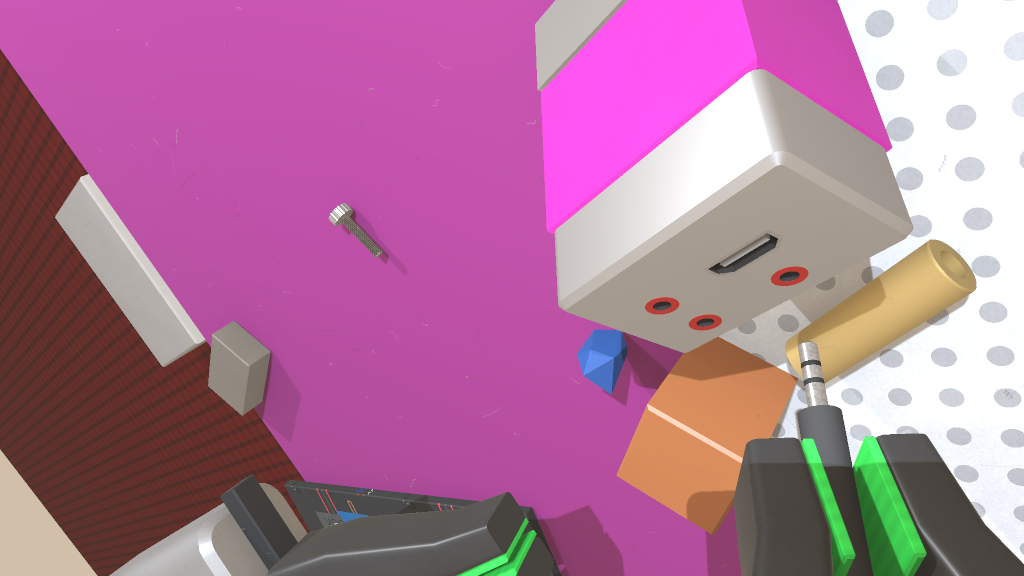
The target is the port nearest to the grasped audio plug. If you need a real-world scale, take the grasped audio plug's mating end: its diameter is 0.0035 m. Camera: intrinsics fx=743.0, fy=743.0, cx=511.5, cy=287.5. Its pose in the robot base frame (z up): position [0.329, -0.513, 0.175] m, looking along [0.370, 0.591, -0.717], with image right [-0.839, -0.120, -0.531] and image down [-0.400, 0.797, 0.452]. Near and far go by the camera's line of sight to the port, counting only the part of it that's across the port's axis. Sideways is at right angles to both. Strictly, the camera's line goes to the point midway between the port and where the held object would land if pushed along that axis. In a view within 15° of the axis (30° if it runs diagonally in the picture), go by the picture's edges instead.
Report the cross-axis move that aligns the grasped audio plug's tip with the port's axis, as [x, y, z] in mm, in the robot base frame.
[0.0, 0.6, -0.3]
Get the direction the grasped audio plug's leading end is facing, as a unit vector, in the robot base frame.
[0.49, -0.38, -0.79]
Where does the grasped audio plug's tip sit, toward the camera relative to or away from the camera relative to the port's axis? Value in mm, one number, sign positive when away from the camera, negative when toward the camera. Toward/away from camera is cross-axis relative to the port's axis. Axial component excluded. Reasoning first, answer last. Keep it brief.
Leading end at (807, 343), port at (789, 276)
Gap along the axis ≈ 15.6 mm
Pushed straight in, it lands at (790, 274)
Its miss has a component of 1.5 px toward the camera
Scale that way ≈ 2.51 px/mm
Offset = 1.5 / 2.51 = 0.6 mm
=> -0.6
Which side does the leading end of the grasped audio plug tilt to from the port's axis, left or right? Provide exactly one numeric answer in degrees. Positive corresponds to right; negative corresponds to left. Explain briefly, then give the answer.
Leading end at (807, 343)
20 mm back along its center line: (824, 445)
If it were straight, that would be at (832, 445)
The difference has a component of 7.3 px left
At about 6.08 px/mm, that's 7.3 / 6.08 = 1.2 mm
Its back end leans asin(1.2 / 20) = 3° that way, so its leading end points right
=> +3
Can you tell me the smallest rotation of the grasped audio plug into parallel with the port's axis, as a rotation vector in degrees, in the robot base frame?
[0, -3, 2]
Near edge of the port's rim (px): (788, 271)
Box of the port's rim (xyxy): [779, 271, 799, 281]
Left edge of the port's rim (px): (779, 278)
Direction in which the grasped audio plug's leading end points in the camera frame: [0.05, -0.85, 0.52]
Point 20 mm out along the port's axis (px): (811, 366)
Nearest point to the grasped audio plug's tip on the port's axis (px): (806, 345)
